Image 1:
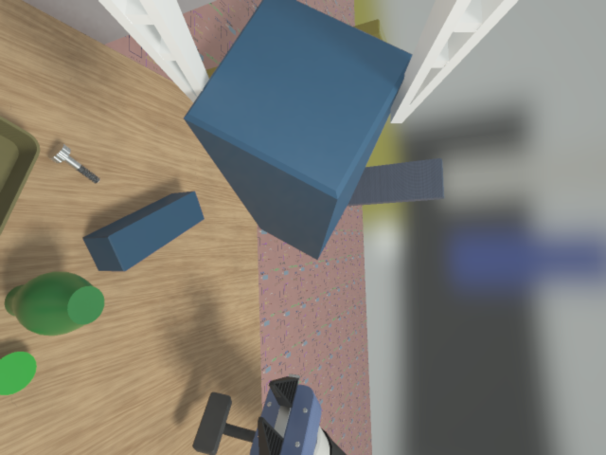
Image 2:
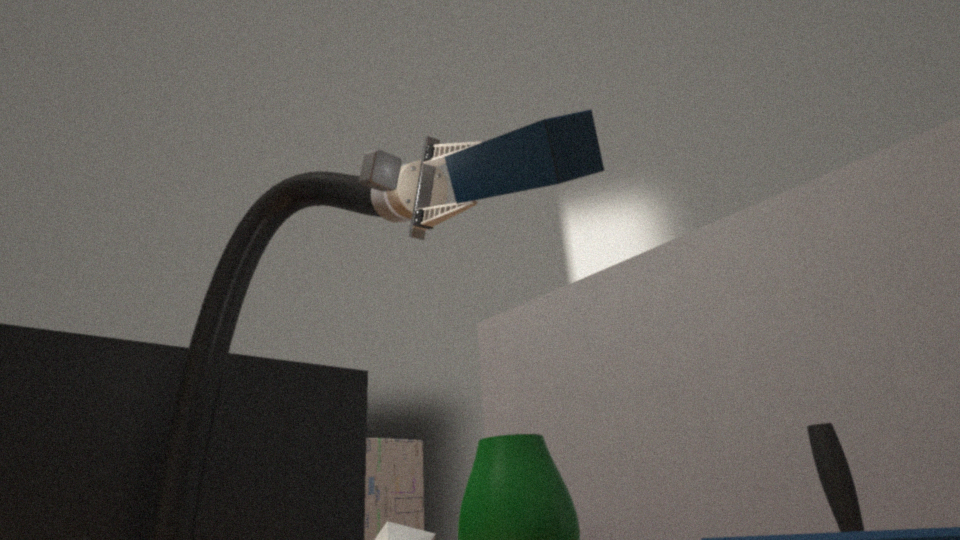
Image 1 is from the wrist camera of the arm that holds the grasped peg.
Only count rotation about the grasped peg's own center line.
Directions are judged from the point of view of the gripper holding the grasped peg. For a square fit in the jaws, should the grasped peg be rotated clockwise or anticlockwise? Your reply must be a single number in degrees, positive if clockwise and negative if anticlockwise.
-27
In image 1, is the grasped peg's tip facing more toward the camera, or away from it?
Away
